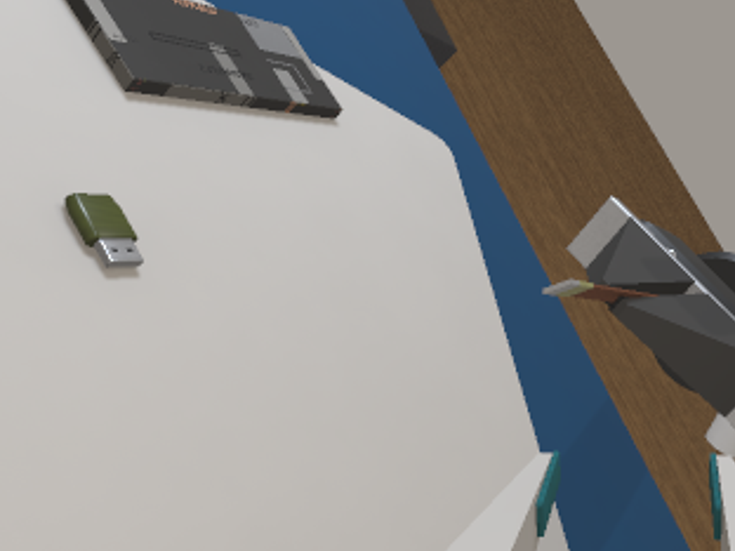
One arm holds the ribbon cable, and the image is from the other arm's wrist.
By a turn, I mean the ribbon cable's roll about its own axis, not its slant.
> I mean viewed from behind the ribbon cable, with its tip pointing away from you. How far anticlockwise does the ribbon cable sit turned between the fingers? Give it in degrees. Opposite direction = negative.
+30

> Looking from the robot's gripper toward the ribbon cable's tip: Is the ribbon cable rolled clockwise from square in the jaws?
no

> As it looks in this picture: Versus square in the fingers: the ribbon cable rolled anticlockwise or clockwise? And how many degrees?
30° clockwise

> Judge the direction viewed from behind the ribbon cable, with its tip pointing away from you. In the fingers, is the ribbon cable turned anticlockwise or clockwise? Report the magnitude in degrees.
30° anticlockwise
